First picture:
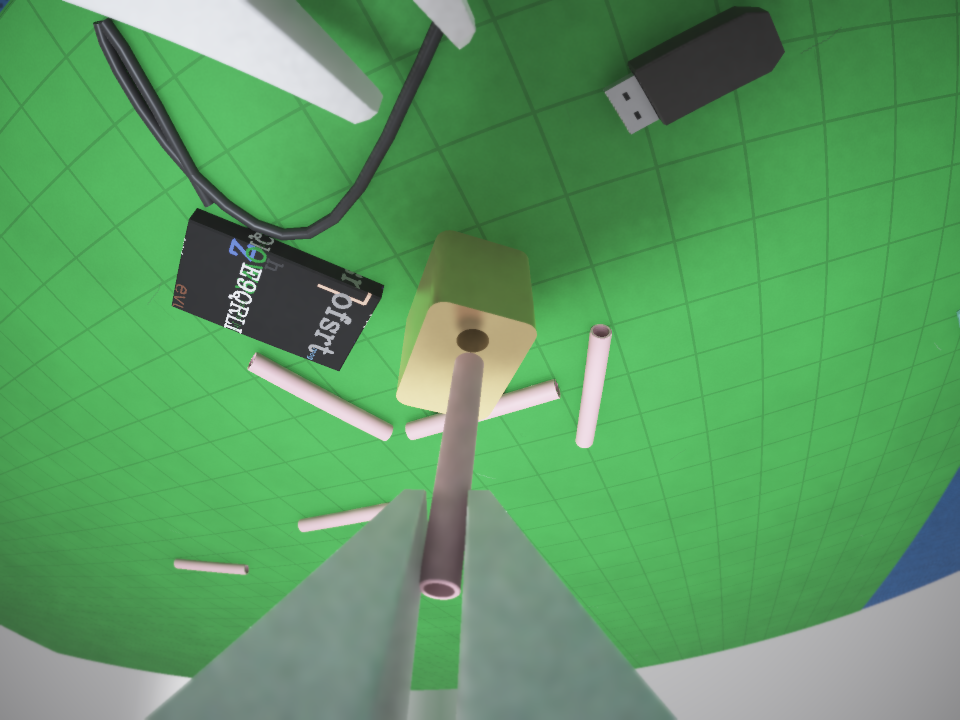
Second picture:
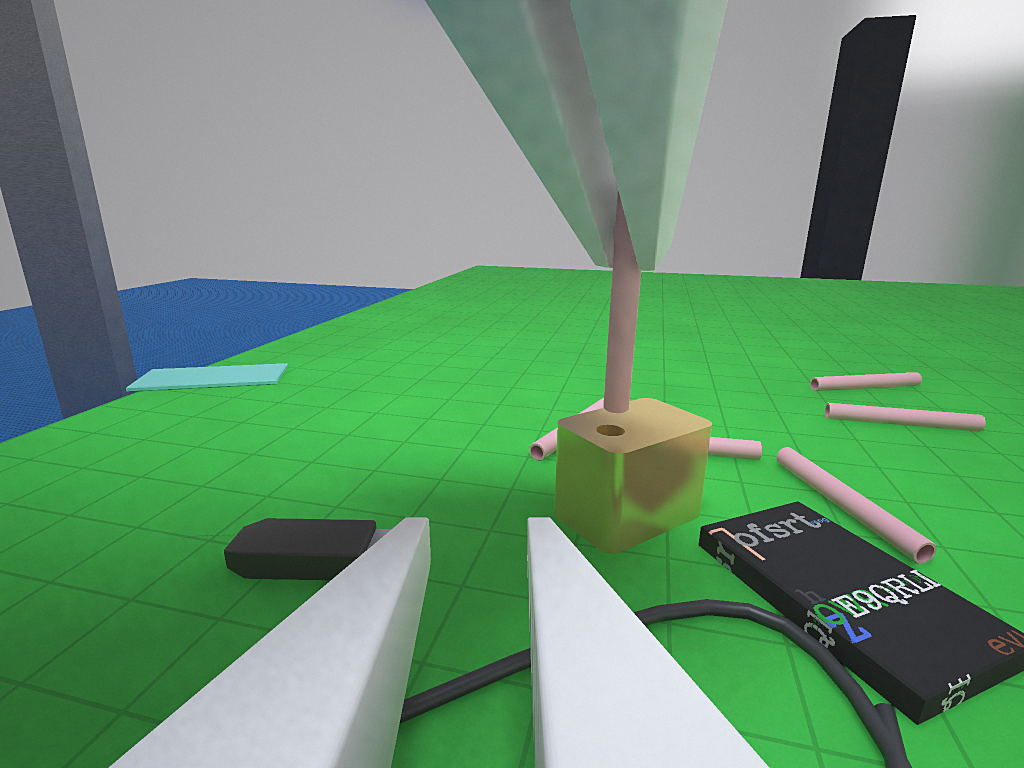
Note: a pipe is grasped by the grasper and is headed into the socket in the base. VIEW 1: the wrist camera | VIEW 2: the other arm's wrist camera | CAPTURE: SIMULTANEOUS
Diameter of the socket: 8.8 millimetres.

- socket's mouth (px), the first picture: [472, 340]
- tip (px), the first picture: [469, 364]
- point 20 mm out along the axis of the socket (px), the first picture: [472, 398]
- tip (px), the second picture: [616, 406]
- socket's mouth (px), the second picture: [610, 430]
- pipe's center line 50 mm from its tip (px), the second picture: [629, 242]
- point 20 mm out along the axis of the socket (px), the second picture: [614, 368]
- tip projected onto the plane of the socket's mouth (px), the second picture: [614, 429]
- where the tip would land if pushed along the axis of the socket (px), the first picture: [469, 343]
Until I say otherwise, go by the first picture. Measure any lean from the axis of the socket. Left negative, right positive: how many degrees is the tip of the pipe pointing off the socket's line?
4°
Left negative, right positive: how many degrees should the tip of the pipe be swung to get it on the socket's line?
-4°
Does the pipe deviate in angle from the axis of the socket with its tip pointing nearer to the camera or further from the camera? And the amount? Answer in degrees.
further, 8°
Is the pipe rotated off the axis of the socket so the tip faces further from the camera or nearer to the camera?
further
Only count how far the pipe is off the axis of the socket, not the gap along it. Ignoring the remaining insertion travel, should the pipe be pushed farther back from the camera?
No.
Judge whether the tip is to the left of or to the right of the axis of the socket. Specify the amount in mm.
left, 0.8 mm
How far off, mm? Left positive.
0.8 mm
